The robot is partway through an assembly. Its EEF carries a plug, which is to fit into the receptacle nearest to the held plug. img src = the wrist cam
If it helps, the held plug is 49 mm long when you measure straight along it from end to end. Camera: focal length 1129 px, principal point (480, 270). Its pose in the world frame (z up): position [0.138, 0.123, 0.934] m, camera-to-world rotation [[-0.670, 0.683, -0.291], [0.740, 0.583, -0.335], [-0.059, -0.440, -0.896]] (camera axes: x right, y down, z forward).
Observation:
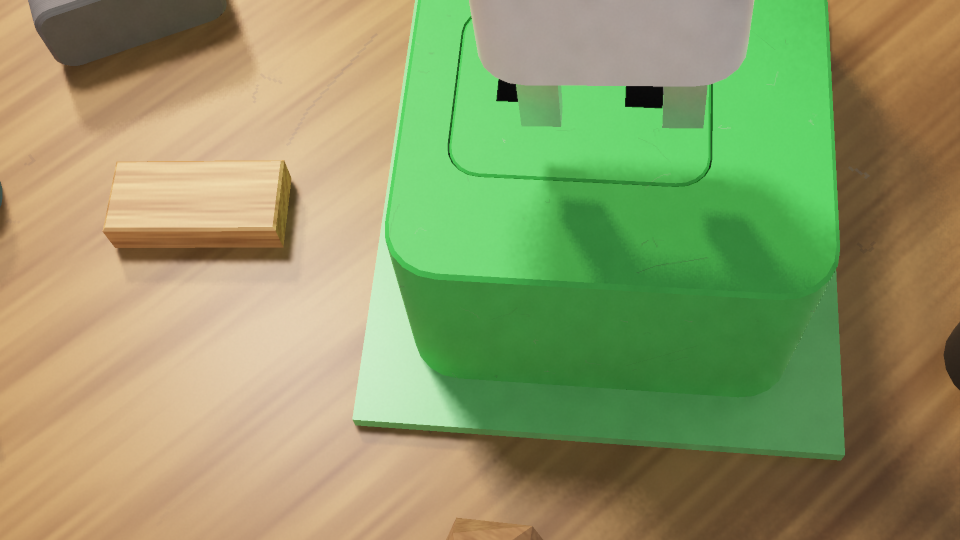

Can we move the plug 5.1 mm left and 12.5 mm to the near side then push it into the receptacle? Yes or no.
No. That move goes the wrong way. Swing the plug's upper end 3 degrees right and 3 degrees to the near side, pivoting on its tip. Shift the plug 5.1 mm left and 12.5 mm to the far side. Then push it straight in.
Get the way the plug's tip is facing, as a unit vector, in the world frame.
[0.01, 0.08, -1.00]
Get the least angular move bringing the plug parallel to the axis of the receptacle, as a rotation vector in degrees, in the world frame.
[-5, 1, 0]
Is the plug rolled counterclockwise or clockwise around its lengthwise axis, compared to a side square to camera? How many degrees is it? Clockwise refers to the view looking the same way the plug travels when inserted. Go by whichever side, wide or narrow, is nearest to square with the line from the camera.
Clockwise, 3 degrees
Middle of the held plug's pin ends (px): (611, 119)
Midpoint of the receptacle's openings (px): (582, 92)
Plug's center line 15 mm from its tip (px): (610, 56)
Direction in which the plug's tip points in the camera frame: [0.11, 0.49, 0.86]
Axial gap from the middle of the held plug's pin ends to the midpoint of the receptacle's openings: 11.0 mm
